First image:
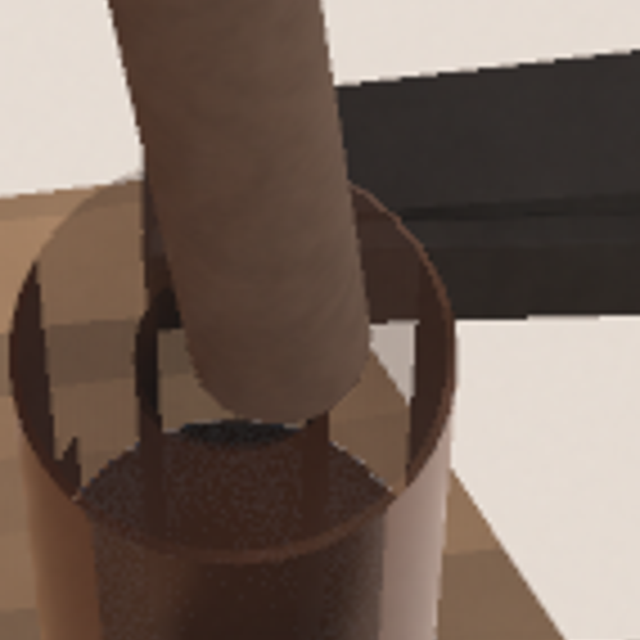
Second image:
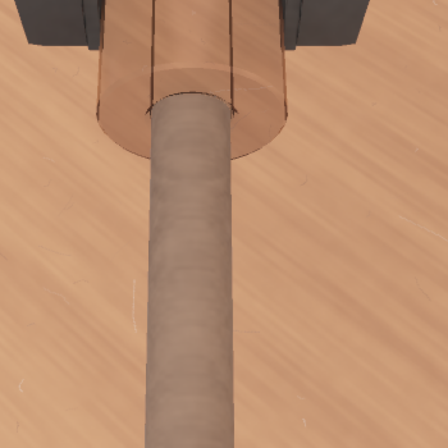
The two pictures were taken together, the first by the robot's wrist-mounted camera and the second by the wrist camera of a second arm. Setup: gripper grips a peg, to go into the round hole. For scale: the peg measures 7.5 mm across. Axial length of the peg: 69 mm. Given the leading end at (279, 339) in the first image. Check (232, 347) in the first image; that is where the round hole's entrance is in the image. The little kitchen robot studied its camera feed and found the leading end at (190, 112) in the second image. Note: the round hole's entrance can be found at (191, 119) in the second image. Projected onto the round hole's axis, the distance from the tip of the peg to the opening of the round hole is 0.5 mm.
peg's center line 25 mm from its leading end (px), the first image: (224, 51)
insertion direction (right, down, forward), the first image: [0.05, 0.54, 0.84]
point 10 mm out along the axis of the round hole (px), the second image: (191, 211)
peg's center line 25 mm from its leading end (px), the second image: (189, 371)
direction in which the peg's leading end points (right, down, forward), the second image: [0.00, -0.88, 0.47]
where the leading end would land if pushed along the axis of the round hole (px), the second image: (190, 108)
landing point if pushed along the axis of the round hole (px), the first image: (279, 344)
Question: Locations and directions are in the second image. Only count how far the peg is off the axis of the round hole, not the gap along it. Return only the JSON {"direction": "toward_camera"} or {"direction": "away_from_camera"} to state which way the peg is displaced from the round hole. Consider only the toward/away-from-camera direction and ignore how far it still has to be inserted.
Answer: {"direction": "toward_camera"}
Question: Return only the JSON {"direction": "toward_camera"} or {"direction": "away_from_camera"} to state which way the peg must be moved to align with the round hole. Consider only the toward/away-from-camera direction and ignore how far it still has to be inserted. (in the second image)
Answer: {"direction": "away_from_camera"}
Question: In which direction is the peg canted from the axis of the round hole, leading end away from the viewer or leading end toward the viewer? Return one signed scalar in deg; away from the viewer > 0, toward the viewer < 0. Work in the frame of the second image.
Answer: -5
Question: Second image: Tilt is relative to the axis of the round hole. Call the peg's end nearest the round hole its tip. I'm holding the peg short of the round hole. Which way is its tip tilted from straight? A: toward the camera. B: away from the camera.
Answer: A
